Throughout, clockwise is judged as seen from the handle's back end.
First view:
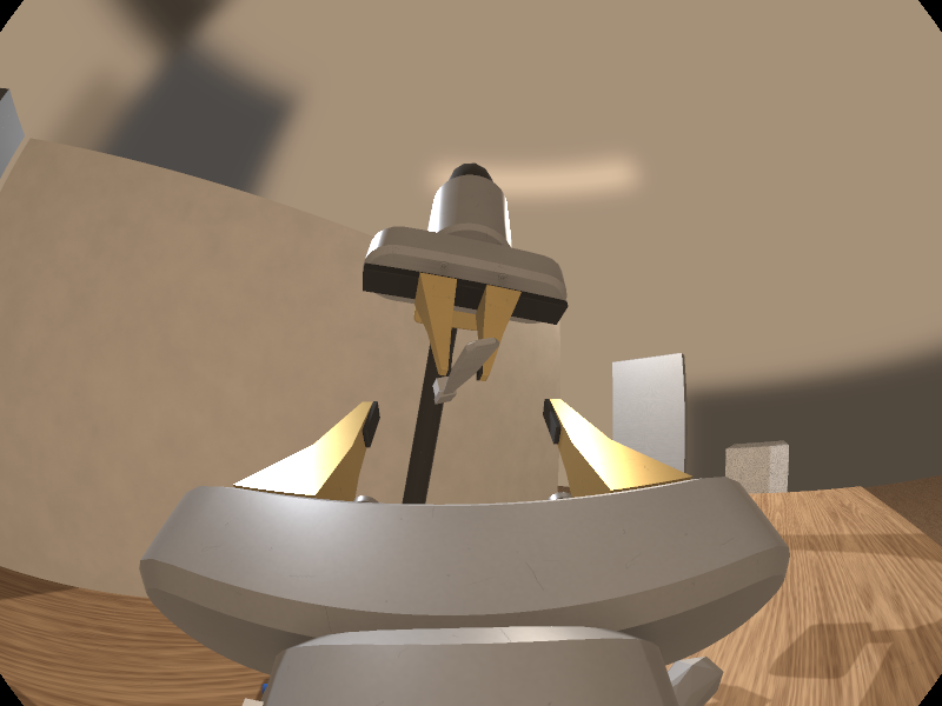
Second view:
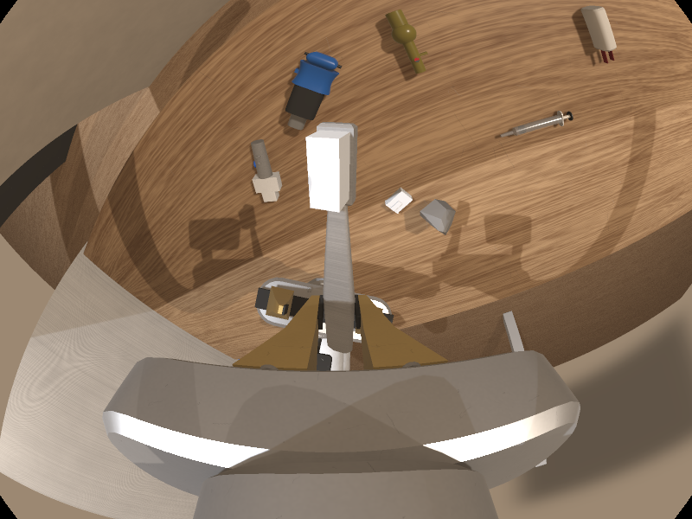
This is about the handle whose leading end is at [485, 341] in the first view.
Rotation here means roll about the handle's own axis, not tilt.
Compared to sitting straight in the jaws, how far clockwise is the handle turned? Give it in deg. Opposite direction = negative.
19.7
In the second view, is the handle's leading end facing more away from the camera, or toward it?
away
